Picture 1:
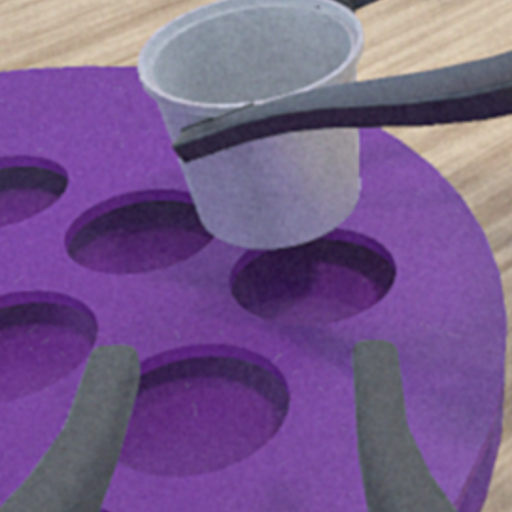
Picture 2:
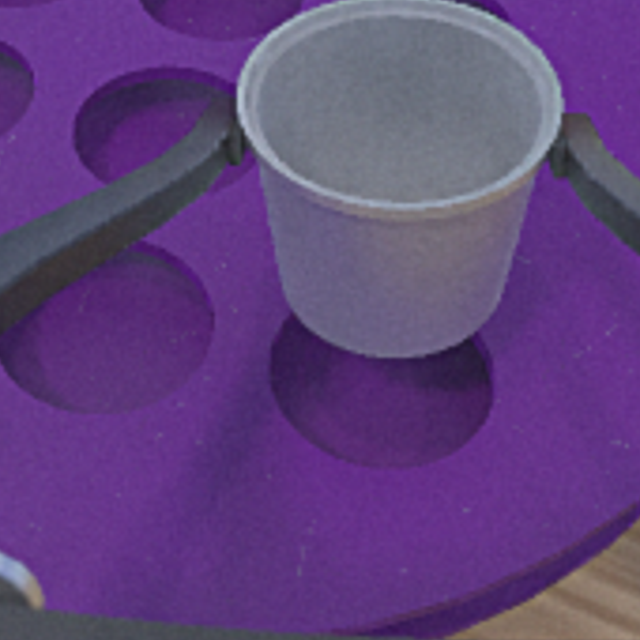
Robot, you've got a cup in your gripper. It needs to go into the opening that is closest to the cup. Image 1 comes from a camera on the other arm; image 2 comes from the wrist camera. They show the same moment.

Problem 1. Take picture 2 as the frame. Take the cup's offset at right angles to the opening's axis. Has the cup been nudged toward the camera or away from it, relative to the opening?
Away from it

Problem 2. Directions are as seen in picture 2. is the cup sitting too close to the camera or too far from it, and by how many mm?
too far from the camera, 5.4 mm

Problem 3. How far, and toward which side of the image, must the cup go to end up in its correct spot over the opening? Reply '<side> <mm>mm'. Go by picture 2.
right 1.9mm

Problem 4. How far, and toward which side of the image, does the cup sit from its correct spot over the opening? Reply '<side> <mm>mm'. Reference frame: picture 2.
left 1.9mm

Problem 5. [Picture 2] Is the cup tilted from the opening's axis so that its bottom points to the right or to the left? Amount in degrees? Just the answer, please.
right, 6 degrees

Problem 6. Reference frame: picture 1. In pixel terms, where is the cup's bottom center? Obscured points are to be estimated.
[278, 196]

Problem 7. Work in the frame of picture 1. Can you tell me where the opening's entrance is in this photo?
[312, 273]

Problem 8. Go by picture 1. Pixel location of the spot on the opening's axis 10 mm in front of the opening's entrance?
[308, 235]

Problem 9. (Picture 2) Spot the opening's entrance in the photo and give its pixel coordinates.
[383, 370]

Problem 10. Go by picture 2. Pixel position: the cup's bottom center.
[392, 267]

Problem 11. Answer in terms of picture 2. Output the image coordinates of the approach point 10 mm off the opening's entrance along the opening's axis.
[391, 334]

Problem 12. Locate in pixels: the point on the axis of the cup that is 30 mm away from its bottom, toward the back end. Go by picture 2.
[398, 122]

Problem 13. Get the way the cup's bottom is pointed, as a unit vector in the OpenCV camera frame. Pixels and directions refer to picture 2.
[0.00, 0.74, 0.67]

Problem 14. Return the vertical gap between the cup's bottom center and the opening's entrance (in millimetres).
19.6 mm

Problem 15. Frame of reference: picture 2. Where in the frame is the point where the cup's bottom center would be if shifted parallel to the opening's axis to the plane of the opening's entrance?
[377, 342]

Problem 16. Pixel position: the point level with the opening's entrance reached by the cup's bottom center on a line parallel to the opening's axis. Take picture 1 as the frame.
[287, 271]
